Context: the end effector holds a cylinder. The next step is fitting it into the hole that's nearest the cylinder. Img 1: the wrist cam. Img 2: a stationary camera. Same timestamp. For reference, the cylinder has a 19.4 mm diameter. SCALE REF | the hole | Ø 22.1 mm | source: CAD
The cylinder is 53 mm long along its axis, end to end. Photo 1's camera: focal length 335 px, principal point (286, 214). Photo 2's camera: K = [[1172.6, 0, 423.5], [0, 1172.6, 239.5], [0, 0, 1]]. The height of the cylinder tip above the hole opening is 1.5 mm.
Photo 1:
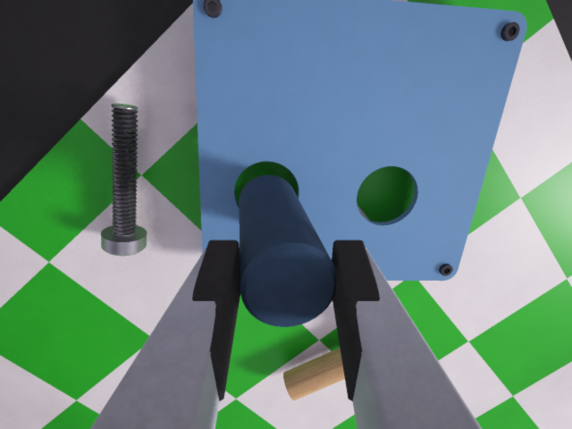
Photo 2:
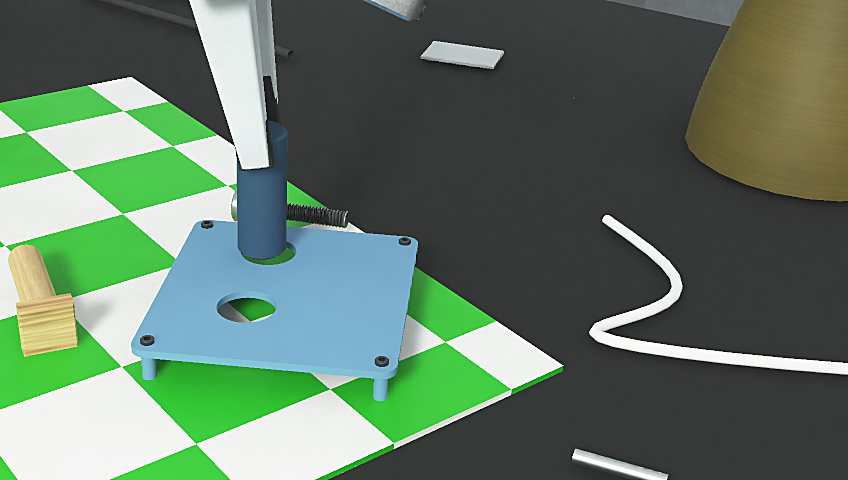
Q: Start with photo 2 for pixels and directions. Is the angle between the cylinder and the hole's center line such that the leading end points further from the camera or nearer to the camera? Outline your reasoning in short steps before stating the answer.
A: Leading end at (262, 247)
30 mm back along its center line: (261, 182)
If it were straight, that would be at (261, 180)
The difference has a component of 1.8 px nearer to the camera
At about 1.12 px/mm, that's 1.8 / 1.12 = 1.6 mm
Its back end leans asin(1.6 / 30) = 3° that way, so its leading end points further from the camera
Answer: Further
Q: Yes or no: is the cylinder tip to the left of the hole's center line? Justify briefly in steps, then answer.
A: Leading end at (262, 247), hole at (268, 251)
Gap along the axis ≈ 1.5 mm
Pushed straight in, it lands at (262, 251)
Its miss has a component of 6.6 px to the left
Scale that way ≈ 2.51 px/mm
Offset = 6.6 / 2.51 = 2.6 mm
Answer: Yes
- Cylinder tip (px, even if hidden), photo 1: (267, 202)
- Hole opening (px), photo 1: (266, 193)
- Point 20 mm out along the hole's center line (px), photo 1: (268, 215)
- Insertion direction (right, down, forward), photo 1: [-0.08, -0.37, 0.92]
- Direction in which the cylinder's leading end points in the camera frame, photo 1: [-0.13, -0.36, 0.92]
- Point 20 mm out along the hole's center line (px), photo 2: (268, 207)
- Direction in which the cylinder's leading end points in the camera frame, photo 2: [-0.07, 0.85, 0.52]
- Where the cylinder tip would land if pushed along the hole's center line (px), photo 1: (267, 200)
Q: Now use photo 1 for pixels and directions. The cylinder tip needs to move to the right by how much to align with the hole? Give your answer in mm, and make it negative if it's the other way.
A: 0.0
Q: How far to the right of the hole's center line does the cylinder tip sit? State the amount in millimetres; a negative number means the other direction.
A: 0.0
